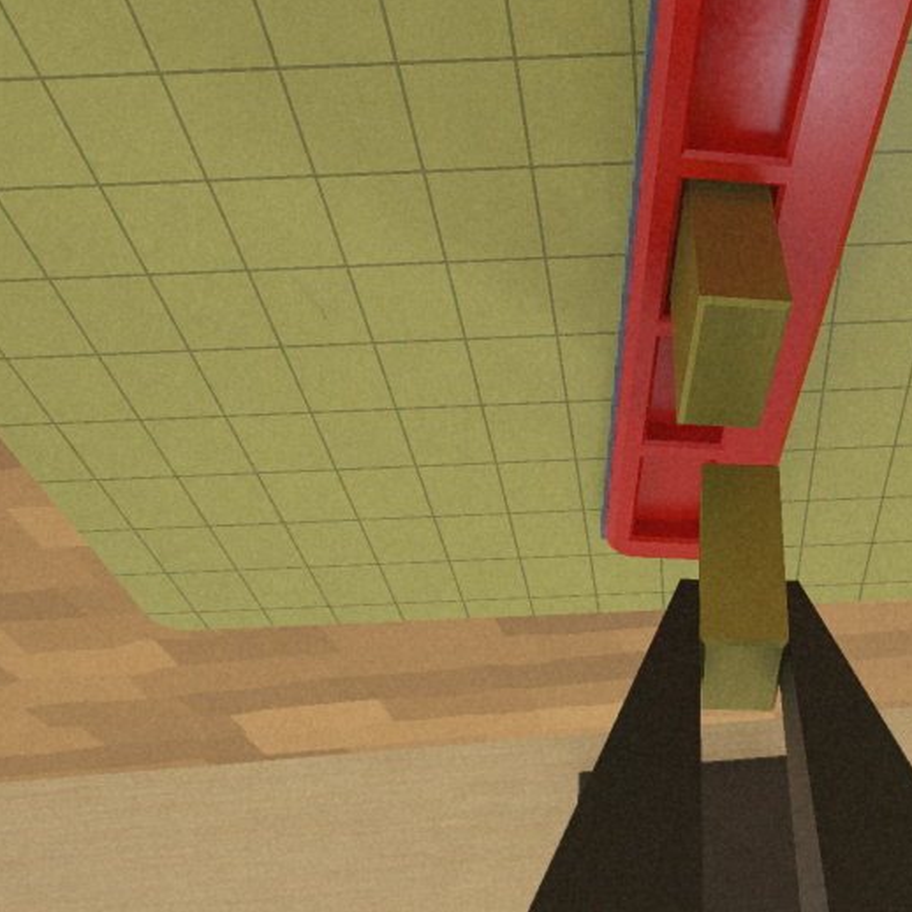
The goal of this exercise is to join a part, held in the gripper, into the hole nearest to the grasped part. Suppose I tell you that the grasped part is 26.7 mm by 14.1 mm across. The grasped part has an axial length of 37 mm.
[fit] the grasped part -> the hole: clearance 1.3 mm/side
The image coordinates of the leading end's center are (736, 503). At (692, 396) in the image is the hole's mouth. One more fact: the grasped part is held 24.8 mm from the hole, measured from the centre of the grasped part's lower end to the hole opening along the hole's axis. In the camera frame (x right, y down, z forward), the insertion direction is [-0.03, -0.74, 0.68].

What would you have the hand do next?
Swing the part's back end 4° right and 4° toward the camera, pivoting on its leading end. Turn it 7° clockwise, as seen from its back end. Move the part 0.68 cm left and 0.62 cm toward the camera. Then push it straight in.

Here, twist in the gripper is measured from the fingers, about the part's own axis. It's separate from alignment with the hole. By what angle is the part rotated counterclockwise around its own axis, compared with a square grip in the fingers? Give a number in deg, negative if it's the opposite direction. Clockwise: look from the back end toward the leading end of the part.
0

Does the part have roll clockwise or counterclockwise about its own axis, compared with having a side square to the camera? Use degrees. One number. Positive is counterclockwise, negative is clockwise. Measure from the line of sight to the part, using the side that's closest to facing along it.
-4
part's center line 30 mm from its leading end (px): (739, 644)
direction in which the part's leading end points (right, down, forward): [0.03, -0.78, 0.62]
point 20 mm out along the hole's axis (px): (698, 467)
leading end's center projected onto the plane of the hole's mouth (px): (726, 414)
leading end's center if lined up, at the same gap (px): (699, 486)
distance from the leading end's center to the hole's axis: 0.92 cm
